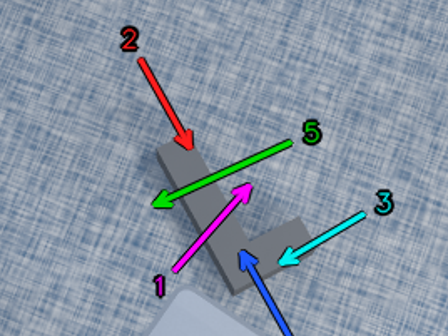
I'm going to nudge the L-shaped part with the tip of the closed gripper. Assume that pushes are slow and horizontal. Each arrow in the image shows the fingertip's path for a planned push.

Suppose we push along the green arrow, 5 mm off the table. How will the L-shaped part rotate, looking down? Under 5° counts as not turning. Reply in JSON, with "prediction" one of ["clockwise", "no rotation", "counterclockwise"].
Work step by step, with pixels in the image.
The push goes from (289, 142) to (155, 204).
In the image, it goes mostly left.
The center of mass is at (228, 223).
The push's line passes above the center of mass.
Pushing left, above the center of mass, turns it counterclockwise.
Answer: {"prediction": "counterclockwise"}
